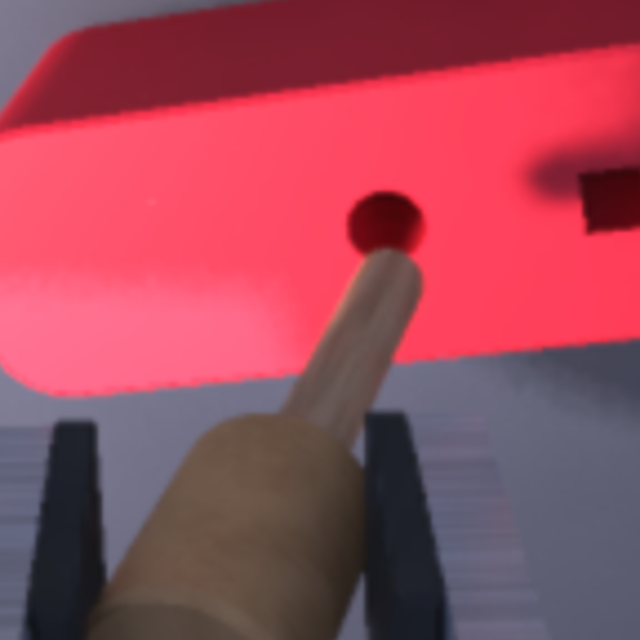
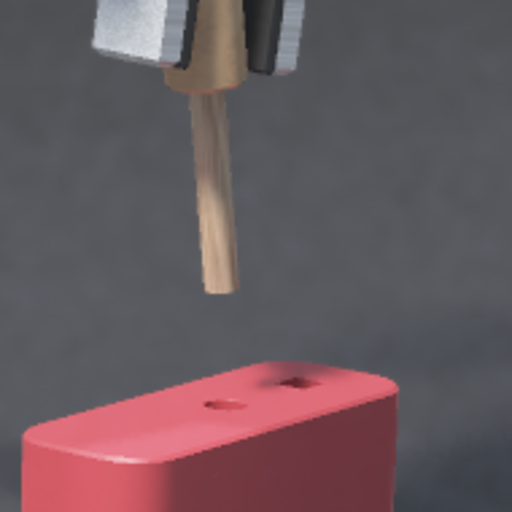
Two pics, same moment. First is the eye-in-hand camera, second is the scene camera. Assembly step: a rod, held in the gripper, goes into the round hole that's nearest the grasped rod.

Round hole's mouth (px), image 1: (386, 227)
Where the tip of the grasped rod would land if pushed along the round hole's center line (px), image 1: (401, 196)
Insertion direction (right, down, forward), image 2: [-0.03, 0.95, 0.31]
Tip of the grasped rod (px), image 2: (222, 288)
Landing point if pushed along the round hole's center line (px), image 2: (217, 399)
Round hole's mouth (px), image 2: (225, 404)
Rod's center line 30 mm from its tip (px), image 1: (262, 535)
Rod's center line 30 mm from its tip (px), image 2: (204, 55)
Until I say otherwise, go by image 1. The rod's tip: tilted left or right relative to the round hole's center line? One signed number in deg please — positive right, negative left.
9
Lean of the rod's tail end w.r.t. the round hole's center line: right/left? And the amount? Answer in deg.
Left, 9°
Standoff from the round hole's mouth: 14 mm
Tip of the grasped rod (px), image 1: (390, 281)
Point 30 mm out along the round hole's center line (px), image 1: (357, 437)
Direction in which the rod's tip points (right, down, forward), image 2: [0.09, 0.91, 0.40]
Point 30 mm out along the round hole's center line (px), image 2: (234, 168)
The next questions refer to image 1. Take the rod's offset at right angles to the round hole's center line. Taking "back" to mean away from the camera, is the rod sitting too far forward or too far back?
too far forward
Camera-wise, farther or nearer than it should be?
Nearer
